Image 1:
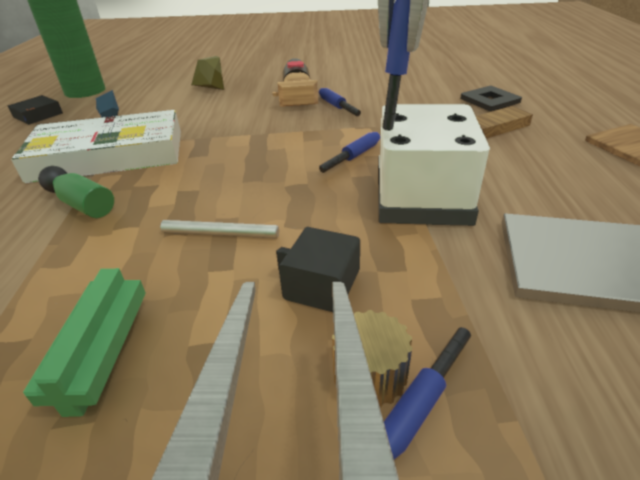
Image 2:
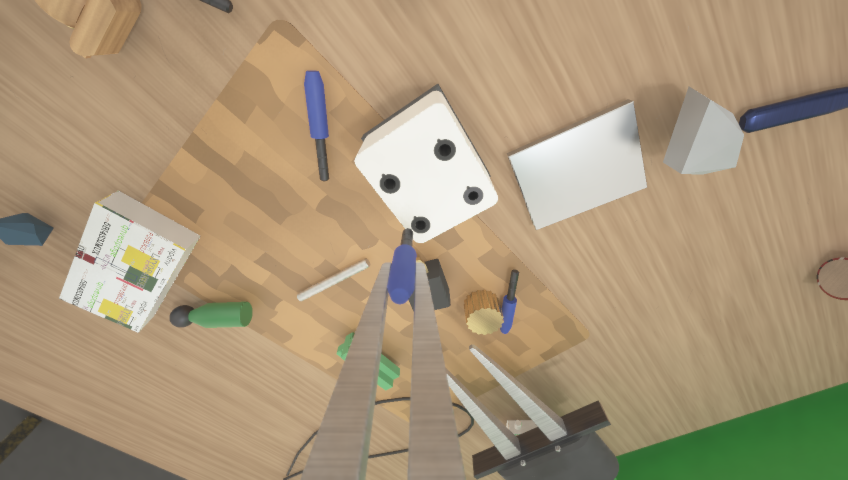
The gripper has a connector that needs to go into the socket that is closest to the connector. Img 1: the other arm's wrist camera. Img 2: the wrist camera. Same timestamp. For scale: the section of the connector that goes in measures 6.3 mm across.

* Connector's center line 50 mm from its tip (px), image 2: [402, 274]
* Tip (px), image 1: [387, 129]
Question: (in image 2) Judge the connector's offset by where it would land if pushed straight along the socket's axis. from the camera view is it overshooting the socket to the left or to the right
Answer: to the left
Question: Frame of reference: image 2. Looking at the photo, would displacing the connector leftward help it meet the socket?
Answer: No
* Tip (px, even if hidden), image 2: [407, 232]
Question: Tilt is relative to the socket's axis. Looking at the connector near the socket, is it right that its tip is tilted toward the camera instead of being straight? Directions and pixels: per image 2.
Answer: No
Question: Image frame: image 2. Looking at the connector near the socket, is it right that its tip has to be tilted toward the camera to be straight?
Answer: Yes
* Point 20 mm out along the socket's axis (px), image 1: [403, 105]
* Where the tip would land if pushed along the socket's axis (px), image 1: [387, 138]
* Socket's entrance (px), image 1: [400, 140]
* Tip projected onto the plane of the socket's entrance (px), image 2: [408, 228]
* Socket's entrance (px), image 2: [420, 225]
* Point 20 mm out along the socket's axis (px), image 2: [420, 243]
